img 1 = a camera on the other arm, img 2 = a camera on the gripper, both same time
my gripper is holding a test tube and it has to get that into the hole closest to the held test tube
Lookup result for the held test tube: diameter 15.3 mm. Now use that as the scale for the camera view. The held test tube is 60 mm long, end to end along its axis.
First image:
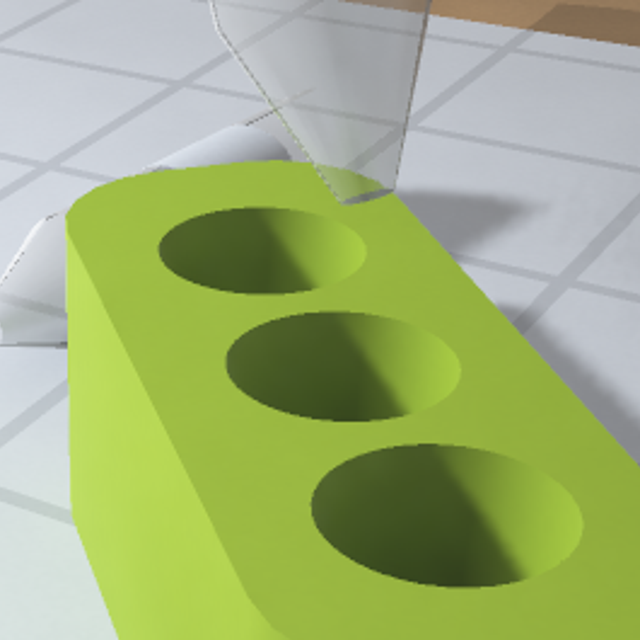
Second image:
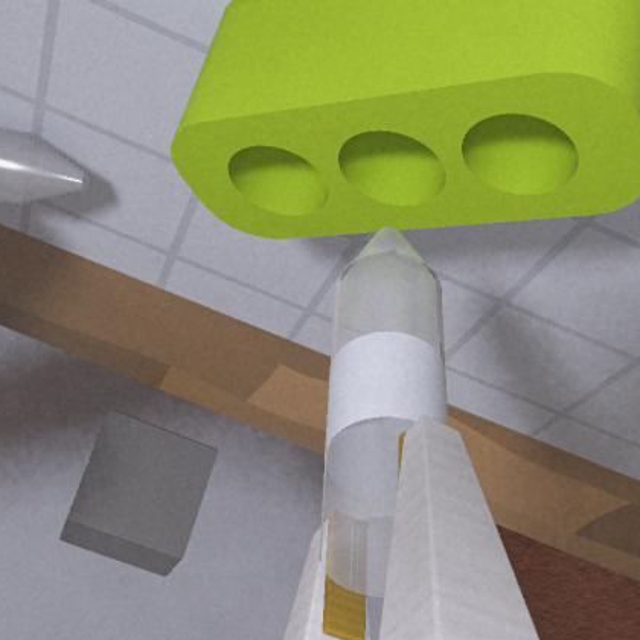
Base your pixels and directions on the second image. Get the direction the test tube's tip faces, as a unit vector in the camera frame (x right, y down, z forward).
[0.04, -0.74, 0.67]

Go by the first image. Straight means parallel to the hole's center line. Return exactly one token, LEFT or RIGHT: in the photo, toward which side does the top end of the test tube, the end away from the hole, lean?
LEFT

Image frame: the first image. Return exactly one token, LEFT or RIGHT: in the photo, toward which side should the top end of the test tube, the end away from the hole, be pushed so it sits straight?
RIGHT

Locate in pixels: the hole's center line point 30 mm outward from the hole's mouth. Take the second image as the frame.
(344,331)

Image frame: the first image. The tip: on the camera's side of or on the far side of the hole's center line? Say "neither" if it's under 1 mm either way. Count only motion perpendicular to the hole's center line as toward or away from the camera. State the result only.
Far side

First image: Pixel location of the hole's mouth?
(341,363)

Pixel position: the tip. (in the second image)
(388,237)

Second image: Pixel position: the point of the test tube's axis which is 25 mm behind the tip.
(387,349)

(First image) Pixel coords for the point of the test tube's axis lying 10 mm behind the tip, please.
(337,53)

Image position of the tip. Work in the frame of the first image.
(367,196)

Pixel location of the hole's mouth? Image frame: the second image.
(391,169)

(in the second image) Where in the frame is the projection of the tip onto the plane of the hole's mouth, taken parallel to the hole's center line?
(406,175)

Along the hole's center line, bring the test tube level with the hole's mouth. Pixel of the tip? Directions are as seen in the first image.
(353,349)

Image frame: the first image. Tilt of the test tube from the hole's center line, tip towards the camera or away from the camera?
Towards

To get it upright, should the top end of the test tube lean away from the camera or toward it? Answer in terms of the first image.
toward
